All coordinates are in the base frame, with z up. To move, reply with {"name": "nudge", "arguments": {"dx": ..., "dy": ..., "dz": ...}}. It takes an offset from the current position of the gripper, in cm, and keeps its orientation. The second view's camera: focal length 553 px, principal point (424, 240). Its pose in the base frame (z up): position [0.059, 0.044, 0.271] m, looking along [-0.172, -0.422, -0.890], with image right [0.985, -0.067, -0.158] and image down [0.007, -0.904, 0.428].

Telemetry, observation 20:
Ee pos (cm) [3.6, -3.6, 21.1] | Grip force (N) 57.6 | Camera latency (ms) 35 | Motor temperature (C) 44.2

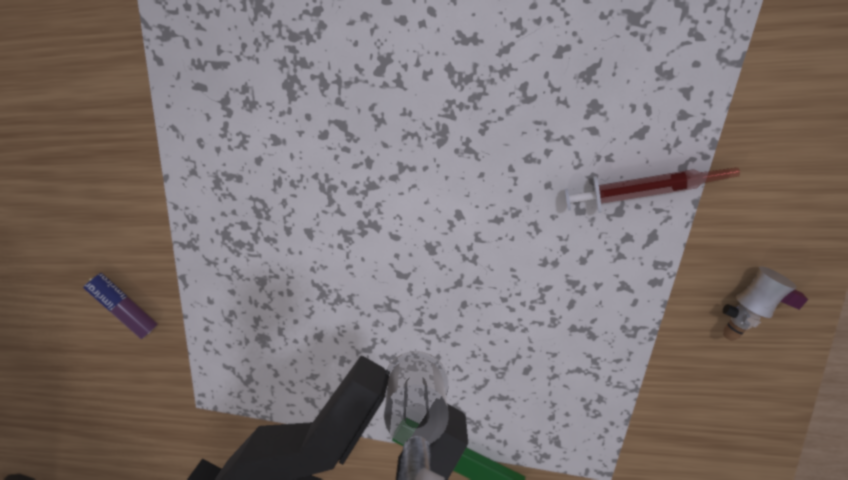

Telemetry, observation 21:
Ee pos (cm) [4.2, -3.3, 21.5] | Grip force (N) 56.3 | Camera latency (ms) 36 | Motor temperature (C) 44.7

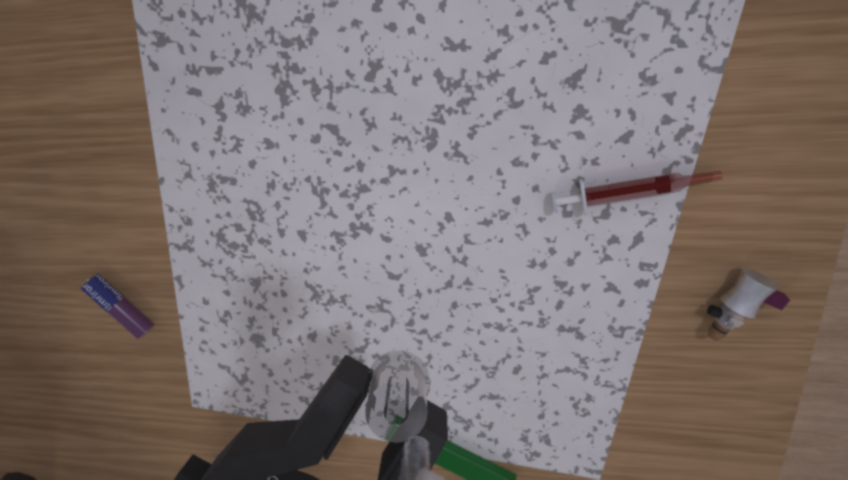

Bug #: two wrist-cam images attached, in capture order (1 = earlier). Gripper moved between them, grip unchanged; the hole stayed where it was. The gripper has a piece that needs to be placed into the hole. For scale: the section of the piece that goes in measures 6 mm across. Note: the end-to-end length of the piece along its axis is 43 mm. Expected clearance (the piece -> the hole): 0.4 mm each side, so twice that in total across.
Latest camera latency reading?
36 ms
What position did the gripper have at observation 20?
[3.6, -3.6, 21.1]
